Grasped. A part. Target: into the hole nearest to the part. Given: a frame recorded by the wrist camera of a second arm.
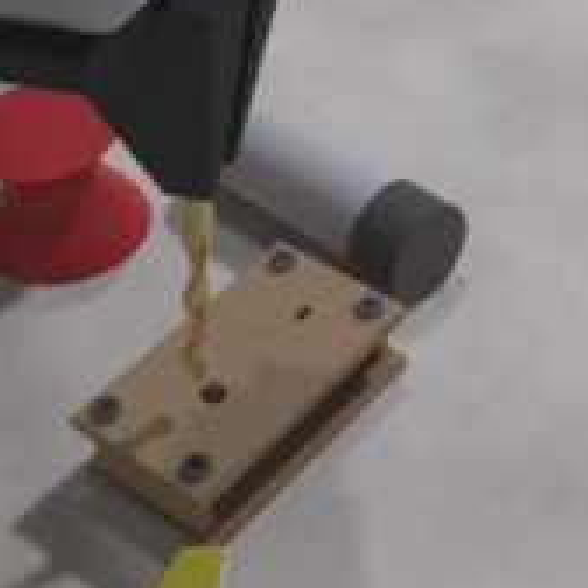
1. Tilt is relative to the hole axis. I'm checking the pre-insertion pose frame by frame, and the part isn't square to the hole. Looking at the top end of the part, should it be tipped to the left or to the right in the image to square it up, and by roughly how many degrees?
To the left, about 9°
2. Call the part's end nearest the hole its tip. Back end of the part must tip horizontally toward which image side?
Left
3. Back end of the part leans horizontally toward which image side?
Right
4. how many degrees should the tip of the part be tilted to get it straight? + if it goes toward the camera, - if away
-6°
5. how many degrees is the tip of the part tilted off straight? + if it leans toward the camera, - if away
+6°
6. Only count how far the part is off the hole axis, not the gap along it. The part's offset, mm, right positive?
-3.1 mm
